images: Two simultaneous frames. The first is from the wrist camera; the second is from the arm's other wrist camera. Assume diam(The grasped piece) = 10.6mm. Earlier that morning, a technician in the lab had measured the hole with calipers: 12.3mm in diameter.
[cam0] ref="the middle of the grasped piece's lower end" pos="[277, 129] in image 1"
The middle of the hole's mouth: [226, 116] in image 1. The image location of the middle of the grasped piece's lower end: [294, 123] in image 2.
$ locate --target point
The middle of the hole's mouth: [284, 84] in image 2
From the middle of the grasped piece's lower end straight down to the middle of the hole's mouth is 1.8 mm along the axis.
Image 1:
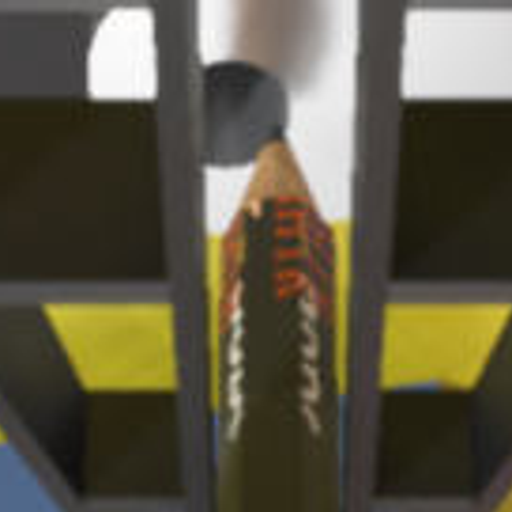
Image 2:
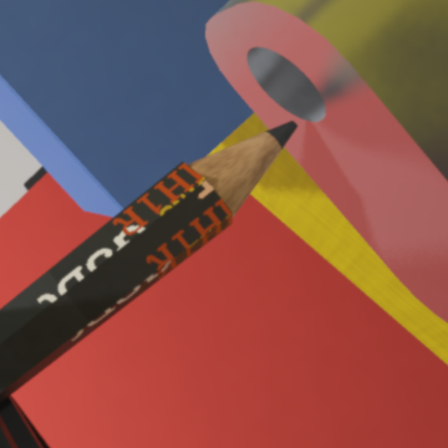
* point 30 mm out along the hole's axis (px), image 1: [236, 351]
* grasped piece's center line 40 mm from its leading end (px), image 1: [277, 475]
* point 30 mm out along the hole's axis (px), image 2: [99, 253]
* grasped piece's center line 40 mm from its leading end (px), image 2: [42, 323]
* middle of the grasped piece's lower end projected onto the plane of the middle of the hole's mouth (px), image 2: [306, 113]
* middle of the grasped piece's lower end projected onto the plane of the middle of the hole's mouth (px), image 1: [277, 116]

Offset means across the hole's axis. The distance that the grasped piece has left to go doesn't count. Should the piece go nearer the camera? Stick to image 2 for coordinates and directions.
Yes

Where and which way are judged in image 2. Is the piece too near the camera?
No

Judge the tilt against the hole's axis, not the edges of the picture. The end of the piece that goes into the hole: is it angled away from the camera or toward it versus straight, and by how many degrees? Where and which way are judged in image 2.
Toward the camera, 3°

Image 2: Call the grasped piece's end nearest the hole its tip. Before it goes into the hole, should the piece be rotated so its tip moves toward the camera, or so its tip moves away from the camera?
It should be rotated so its tip moves away from the camera.

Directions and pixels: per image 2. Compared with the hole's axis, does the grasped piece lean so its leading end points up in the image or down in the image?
down

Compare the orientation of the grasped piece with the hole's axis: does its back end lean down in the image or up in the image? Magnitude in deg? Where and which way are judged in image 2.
up, 4°
